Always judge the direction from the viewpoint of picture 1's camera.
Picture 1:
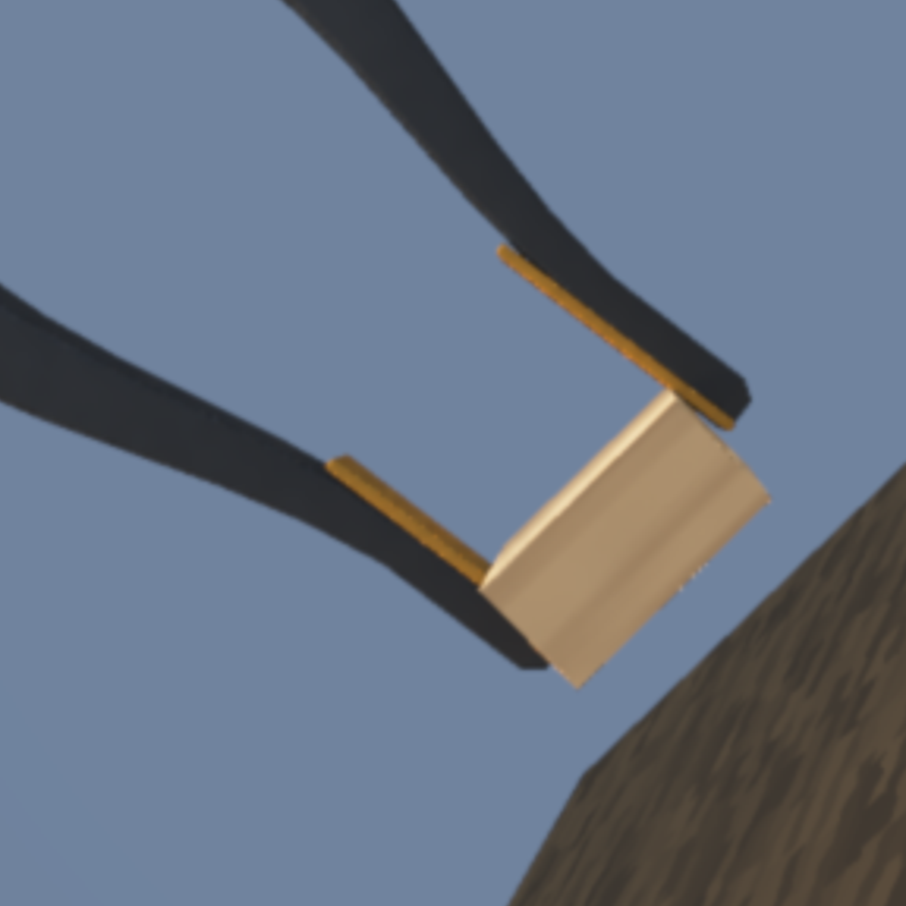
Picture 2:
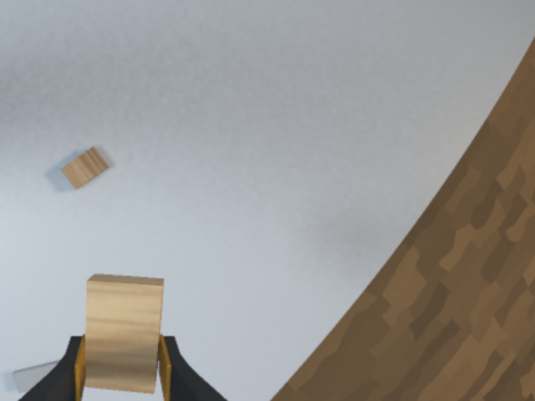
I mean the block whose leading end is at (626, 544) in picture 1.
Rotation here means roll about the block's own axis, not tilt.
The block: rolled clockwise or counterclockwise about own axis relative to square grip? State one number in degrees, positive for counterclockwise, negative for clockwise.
-8
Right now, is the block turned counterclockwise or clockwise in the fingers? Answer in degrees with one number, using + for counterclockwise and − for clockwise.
-8
